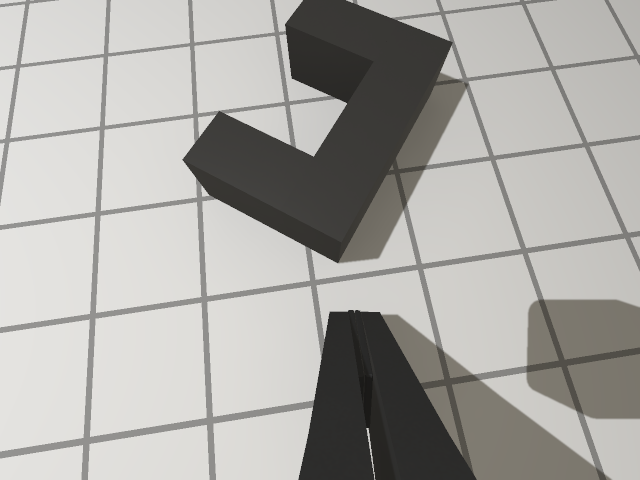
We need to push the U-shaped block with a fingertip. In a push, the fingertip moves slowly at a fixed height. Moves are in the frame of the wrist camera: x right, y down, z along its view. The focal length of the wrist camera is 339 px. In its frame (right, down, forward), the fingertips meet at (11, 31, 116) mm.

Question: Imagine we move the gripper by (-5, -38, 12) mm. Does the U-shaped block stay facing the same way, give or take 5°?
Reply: Yes

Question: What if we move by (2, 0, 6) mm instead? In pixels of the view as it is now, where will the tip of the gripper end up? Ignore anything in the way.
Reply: (358, 326)

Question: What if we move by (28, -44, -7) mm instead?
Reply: (442, 199)

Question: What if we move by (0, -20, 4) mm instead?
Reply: (352, 271)

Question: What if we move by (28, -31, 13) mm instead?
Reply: (423, 241)

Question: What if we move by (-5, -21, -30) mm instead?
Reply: (344, 279)
